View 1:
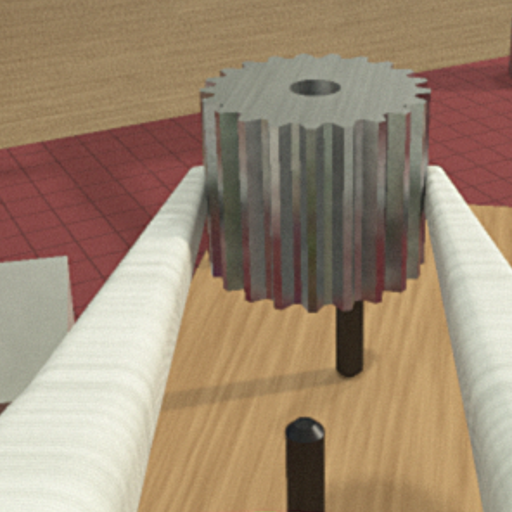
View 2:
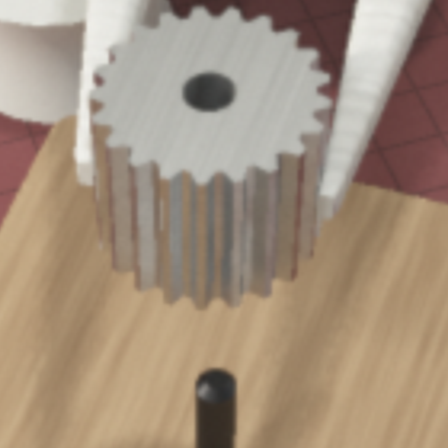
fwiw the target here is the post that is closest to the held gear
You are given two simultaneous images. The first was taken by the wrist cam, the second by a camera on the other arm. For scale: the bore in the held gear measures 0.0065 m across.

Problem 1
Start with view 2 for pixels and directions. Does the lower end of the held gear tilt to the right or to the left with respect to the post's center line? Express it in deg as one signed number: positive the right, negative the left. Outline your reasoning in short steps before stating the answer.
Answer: Lower end at (208, 221)
20 mm back along its center line: (209, 114)
If it were straight, that would be at (208, 114)
The difference has a component of 0.1 px to the right
At about 8.4 px/mm, that's 0.1 / 8.4 = 0.0 mm
Its top leans asin(0.0 / 20) = 0° that way
Final answer: 0
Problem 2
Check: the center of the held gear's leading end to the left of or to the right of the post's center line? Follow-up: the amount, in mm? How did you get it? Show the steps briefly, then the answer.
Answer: Lower end at (208, 221), post at (216, 379)
Gap along the axis ≈ 29.6 mm
Pushed straight on, it lands at (207, 355)
Its miss has a component of 8.9 px to the left
Scale that way ≈ 7.17 px/mm
Offset = 8.9 / 7.17 = 1.2 mm
Final answer: left, 1.2 mm
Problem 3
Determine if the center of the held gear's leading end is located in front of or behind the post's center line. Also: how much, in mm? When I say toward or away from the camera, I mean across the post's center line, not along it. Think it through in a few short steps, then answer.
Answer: View 2: lower end at (208, 221), post at (216, 379)
View 1: lower end at (316, 257), post at (304, 422)
Let g be the gap along the axis, d the offset away from view 2's camera, and s the offset to the right in view 2
s ≈ -1.2 mm
In view 2 it looks 20.3 mm out along the axis: 0.57 g + 0.82 d = 20.3
In view 1 it looks 21.4 mm out along the axis: 0.8 g - 0.59 d - 0.09 s = 21.4
Solving: g = 29.7 mm, d = 4.1 mm
Final answer: behind, 4.1 mm
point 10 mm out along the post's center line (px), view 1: (303, 365)
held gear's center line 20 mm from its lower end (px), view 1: (315, 116)
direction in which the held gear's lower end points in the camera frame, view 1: [0.01, 0.92, 0.39]
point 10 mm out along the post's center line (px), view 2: (216, 337)
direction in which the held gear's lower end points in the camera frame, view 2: [0.07, 0.61, 0.79]
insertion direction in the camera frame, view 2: [0.07, 0.60, 0.79]
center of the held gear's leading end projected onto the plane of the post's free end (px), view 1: (317, 439)
